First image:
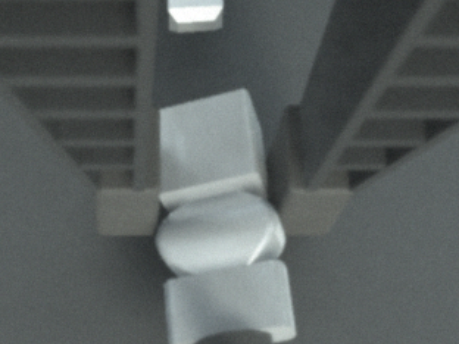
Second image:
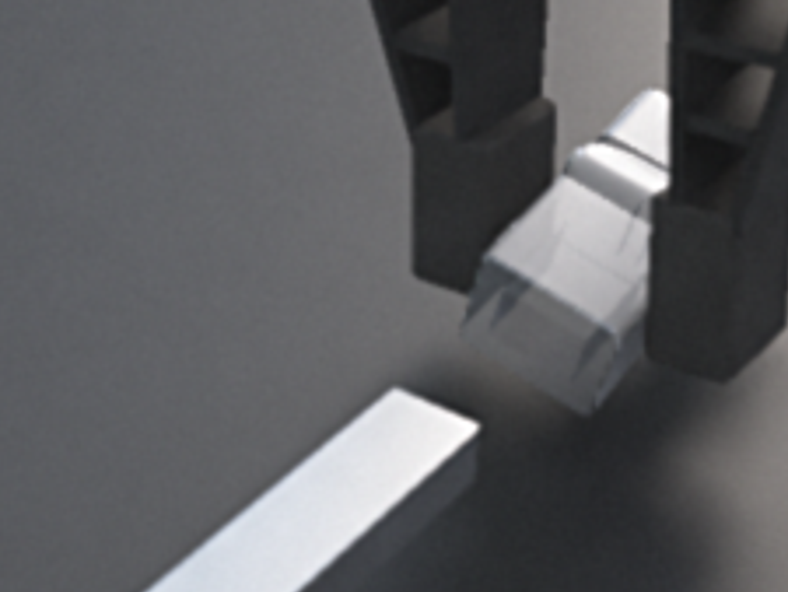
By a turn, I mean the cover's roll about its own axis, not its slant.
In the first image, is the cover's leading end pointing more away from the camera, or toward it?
Away
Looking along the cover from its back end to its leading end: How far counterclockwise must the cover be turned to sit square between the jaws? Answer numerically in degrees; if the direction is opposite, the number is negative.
-19.2
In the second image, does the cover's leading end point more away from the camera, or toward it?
Toward
